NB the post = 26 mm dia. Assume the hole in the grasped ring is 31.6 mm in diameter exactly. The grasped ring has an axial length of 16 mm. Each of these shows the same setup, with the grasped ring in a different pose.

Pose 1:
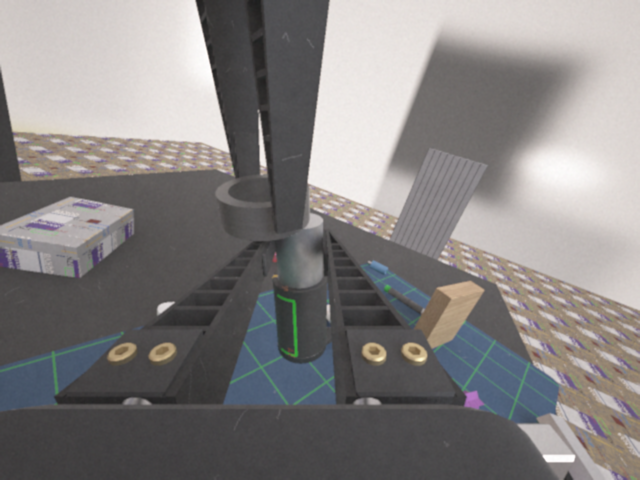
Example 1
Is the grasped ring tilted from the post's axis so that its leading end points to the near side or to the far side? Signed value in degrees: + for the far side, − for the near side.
7
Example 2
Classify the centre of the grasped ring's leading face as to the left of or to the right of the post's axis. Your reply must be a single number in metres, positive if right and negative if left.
-0.0159
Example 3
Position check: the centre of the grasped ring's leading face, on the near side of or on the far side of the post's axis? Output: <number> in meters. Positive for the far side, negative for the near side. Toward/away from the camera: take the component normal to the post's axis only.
-0.0076

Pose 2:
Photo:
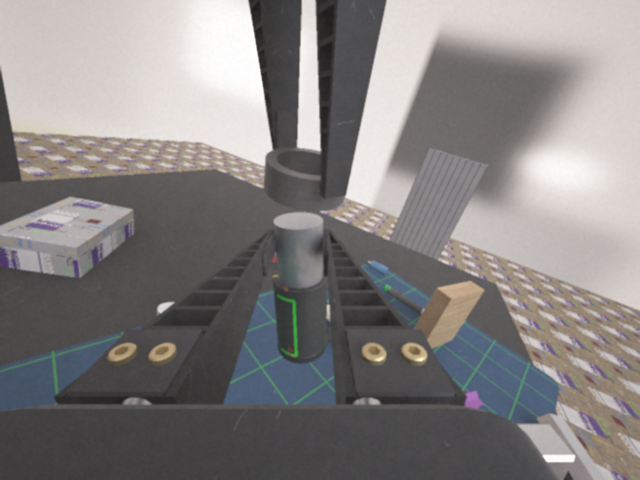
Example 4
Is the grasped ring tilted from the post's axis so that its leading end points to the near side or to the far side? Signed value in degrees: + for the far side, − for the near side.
12
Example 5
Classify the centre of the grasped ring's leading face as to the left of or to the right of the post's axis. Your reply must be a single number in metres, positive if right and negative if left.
0.0038
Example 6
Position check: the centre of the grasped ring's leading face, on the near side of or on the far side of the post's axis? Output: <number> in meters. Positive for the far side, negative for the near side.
0.0040

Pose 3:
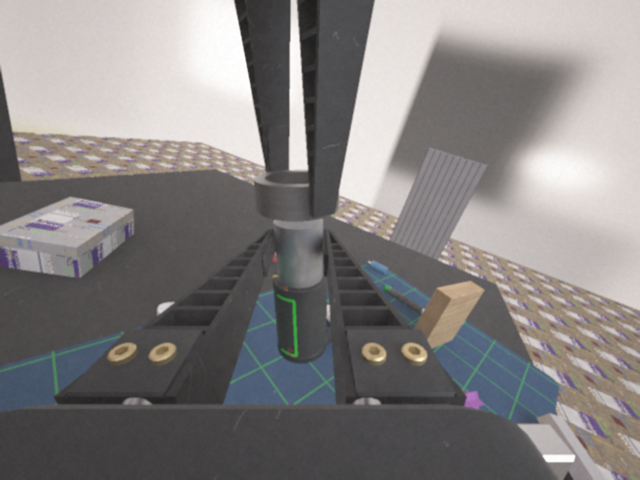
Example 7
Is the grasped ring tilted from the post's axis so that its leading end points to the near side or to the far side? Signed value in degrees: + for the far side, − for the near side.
0
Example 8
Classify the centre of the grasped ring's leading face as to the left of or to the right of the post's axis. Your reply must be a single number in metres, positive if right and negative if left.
0.0000
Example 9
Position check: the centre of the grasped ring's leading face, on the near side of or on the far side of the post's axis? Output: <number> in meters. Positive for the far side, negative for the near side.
0.0000

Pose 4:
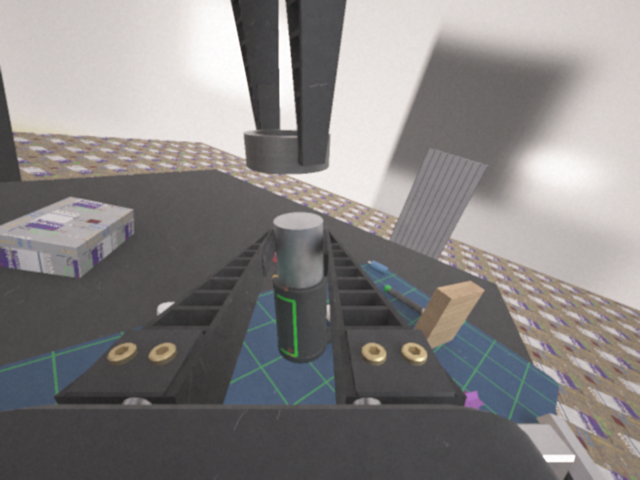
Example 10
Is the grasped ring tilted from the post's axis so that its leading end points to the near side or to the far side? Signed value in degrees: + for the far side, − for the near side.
2
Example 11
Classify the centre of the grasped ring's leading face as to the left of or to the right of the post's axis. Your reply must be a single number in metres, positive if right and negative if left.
-0.0042
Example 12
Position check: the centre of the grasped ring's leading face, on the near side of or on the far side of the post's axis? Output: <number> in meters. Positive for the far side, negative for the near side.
0.0087

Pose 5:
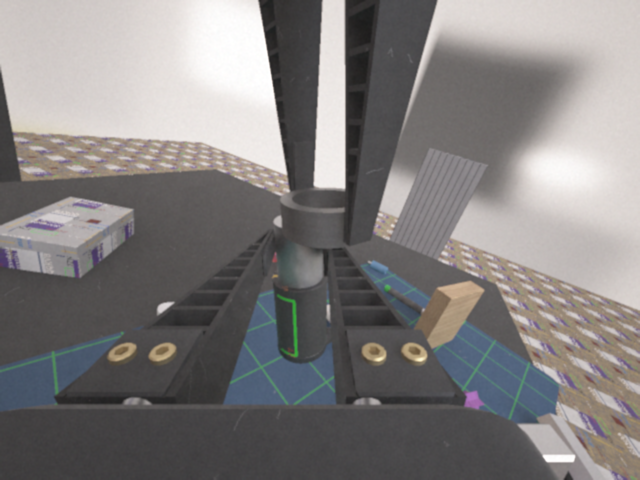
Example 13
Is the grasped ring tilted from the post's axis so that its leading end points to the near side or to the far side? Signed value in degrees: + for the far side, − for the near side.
0
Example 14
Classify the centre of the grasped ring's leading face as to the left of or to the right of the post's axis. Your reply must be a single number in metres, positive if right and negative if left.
0.0139
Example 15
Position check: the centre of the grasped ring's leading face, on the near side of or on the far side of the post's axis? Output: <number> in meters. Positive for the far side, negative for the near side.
-0.0138

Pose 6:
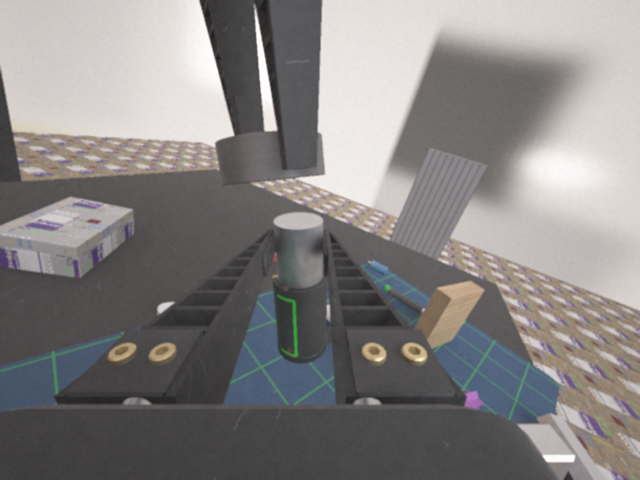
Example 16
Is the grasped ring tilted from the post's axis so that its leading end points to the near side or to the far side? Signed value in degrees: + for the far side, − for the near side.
-12
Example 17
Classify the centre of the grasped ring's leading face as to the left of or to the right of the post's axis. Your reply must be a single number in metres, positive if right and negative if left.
-0.0099
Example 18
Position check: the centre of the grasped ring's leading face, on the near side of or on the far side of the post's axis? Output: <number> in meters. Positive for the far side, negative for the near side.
-0.0204

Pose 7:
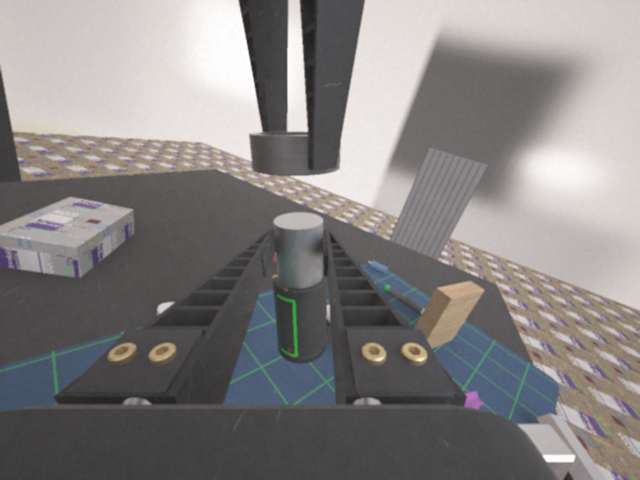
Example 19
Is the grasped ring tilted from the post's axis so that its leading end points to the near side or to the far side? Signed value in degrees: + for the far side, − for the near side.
0
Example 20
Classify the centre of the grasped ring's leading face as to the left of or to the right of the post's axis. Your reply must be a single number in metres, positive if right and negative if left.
-0.0001
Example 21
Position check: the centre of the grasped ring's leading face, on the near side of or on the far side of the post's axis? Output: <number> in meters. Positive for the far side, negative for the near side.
0.0000

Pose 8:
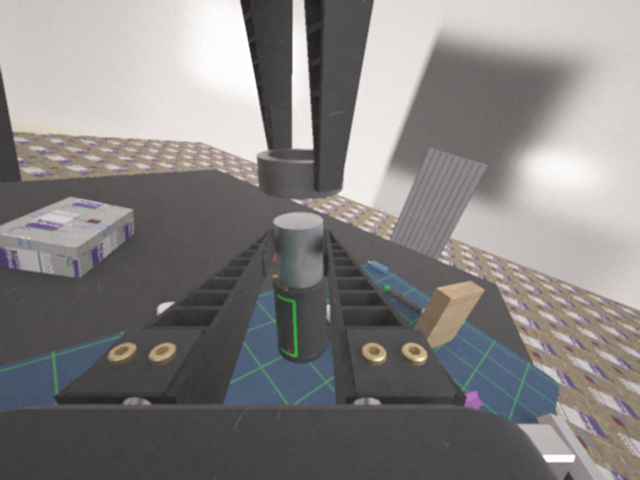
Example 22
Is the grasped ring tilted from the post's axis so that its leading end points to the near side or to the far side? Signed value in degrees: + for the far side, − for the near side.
2
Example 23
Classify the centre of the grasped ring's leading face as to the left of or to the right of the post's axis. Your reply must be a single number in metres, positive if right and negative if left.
0.0020
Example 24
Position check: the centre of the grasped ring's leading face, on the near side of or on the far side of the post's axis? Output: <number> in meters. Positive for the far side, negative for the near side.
0.0009
